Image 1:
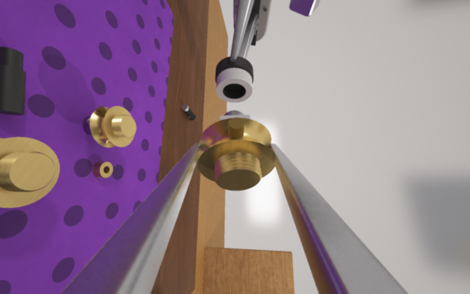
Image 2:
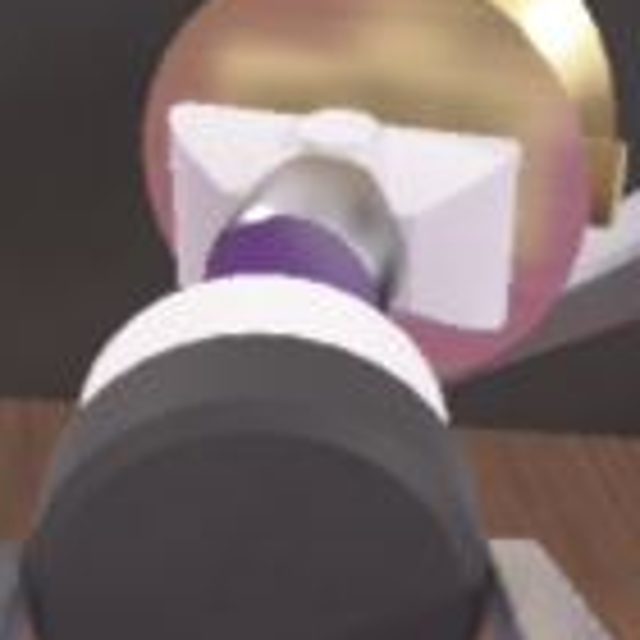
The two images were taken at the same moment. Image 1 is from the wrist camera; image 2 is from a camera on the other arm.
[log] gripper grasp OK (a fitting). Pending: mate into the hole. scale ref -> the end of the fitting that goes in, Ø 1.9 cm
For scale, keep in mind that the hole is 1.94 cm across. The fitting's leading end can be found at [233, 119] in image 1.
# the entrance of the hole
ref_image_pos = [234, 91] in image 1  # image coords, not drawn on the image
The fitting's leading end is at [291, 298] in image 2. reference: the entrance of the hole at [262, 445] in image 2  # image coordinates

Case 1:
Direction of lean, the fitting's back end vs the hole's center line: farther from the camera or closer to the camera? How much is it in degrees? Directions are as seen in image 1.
16.3° closer
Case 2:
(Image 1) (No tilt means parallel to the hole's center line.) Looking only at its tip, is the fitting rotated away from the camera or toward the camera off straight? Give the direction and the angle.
Away from the camera, 16.3°
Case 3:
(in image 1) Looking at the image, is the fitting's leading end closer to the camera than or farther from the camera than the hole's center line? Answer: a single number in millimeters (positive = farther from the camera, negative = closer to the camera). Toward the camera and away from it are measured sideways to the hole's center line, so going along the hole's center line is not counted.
-2
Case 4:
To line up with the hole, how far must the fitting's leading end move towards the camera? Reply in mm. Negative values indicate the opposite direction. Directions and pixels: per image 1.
-2
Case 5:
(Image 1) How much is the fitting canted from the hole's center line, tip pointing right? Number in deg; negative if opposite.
-3.2
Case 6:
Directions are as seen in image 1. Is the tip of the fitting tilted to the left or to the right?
The tip is tilted to the left.
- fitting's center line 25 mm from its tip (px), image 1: [235, 142]
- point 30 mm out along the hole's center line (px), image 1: [234, 121]
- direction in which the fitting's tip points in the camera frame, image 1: [-0.05, -0.77, 0.63]
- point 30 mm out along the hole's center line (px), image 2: [267, 293]
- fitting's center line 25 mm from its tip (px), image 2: [355, 191]
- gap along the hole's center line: 29 mm
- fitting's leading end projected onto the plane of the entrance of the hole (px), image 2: [289, 448]
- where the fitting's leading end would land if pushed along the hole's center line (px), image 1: [234, 89]
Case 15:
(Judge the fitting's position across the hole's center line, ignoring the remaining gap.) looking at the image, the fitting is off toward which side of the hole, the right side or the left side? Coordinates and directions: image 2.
the right side
